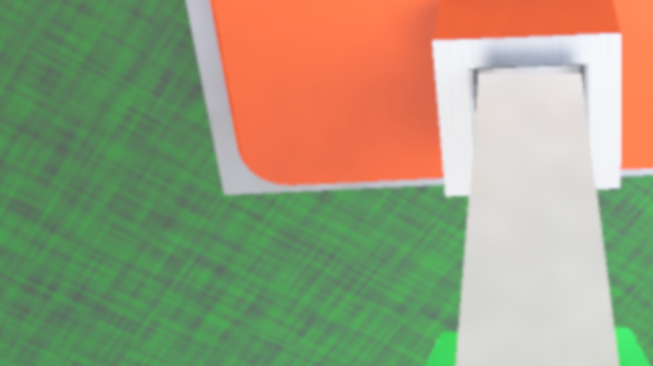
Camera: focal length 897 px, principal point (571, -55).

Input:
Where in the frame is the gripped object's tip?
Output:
(529, 116)
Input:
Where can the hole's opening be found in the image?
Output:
(530, 117)
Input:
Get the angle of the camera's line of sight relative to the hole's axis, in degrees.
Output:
33.0 deg
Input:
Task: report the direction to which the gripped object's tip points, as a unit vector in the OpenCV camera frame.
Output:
[-0.06, -0.38, 0.92]
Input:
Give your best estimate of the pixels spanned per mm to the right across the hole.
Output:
5.8
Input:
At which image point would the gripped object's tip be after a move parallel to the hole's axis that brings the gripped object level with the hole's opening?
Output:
(529, 102)
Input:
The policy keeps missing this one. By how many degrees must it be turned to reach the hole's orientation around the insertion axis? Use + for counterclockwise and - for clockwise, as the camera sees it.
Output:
2.5°
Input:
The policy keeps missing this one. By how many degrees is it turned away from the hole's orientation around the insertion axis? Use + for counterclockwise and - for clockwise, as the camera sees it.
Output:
-2.5°
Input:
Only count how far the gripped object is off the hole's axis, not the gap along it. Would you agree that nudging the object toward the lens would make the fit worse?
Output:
Yes
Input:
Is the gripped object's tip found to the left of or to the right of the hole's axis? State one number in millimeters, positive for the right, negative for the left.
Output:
-0.1
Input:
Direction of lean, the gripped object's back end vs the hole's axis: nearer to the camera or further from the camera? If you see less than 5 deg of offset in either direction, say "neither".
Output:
neither
